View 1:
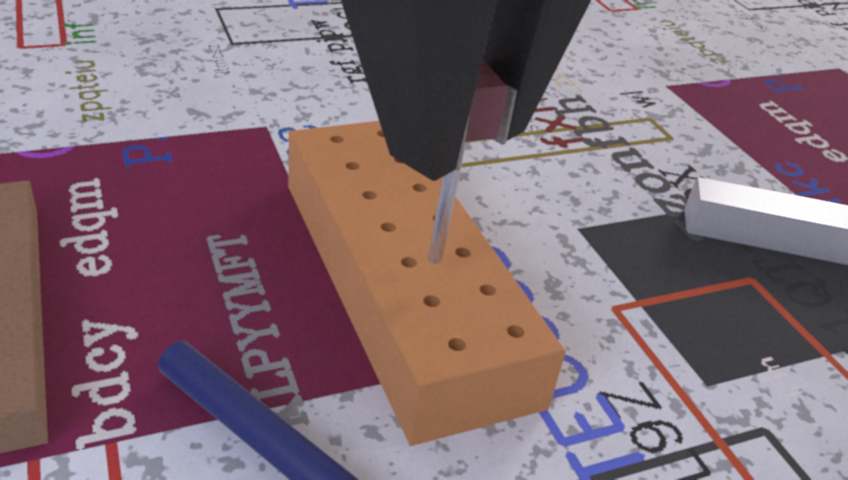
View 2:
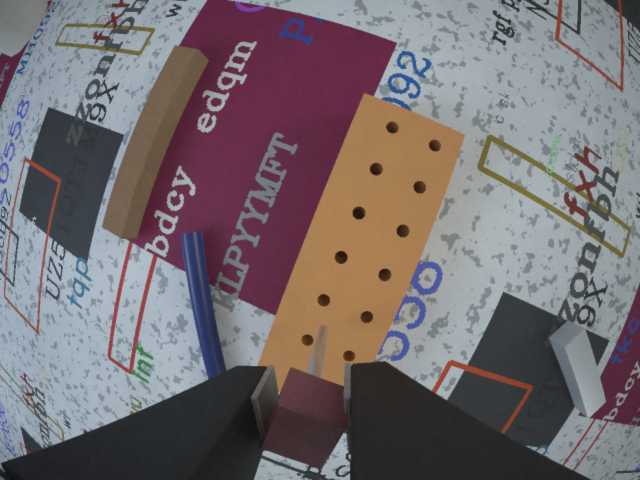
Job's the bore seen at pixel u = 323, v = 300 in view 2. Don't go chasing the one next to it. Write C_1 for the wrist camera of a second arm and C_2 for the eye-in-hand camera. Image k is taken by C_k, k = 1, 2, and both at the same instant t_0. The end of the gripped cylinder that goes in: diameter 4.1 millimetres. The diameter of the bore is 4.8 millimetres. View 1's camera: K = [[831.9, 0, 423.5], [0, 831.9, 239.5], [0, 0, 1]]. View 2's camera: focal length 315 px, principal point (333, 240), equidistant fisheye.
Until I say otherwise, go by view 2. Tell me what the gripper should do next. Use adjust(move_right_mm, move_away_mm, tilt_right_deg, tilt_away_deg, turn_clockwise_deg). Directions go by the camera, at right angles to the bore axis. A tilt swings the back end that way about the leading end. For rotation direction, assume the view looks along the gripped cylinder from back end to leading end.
adjust(-2.9, -8.7, -1, -2, 0)
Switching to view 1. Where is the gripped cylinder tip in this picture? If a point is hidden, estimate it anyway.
(434, 258)
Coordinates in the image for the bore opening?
(408, 262)
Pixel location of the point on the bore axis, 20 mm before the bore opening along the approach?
(415, 206)
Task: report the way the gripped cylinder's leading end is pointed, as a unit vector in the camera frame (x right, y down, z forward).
[-0.14, 0.76, 0.63]
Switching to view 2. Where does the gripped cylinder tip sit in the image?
(323, 330)
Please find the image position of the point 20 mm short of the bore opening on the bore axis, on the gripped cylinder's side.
(318, 315)
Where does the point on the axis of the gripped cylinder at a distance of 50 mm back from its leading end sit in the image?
(305, 416)
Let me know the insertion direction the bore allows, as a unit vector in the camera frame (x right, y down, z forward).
[0.05, -0.05, 1.00]
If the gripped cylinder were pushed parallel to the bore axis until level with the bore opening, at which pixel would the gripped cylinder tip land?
(325, 323)
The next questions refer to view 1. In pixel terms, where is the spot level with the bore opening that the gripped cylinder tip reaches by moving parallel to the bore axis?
(432, 278)
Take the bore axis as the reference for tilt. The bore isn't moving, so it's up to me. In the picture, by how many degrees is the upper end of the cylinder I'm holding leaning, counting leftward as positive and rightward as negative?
-2°
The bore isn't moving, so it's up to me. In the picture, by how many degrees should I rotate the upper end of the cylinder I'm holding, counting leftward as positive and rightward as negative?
2°
